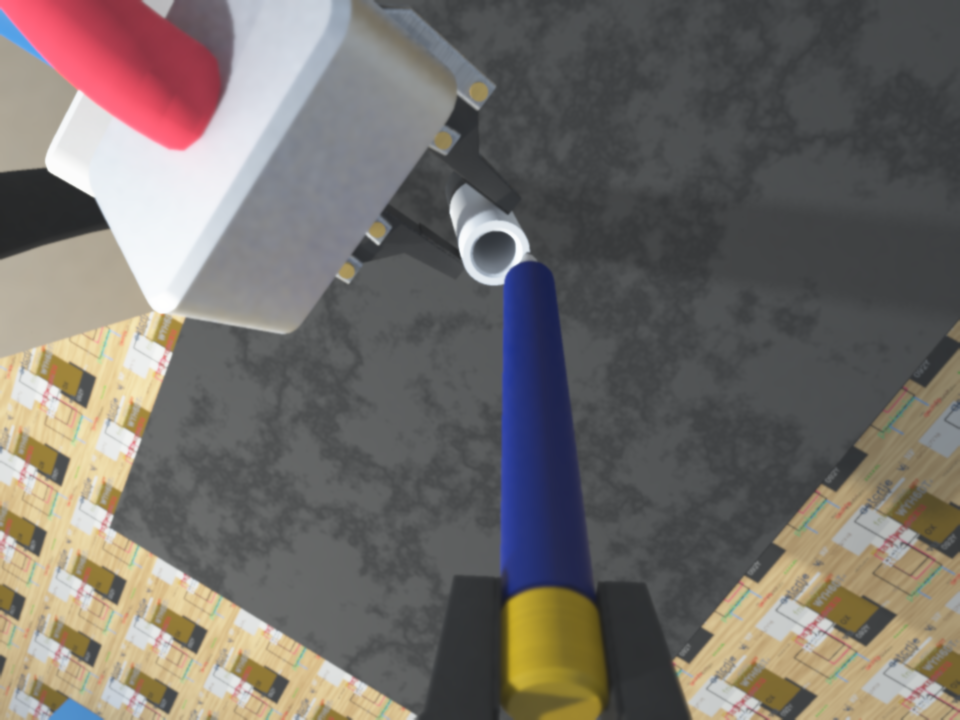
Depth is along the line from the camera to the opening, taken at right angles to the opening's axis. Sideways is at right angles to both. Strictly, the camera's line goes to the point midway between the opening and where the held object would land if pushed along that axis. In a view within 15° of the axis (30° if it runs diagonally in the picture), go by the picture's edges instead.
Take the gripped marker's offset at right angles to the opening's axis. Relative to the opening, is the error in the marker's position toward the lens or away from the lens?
Toward the lens
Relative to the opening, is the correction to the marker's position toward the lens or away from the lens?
Away from the lens
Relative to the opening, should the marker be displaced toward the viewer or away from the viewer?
Away from the viewer
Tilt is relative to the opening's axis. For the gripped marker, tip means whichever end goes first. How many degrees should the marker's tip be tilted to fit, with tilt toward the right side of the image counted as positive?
-10°
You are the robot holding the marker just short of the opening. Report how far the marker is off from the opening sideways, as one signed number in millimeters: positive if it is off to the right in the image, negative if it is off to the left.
+8 mm
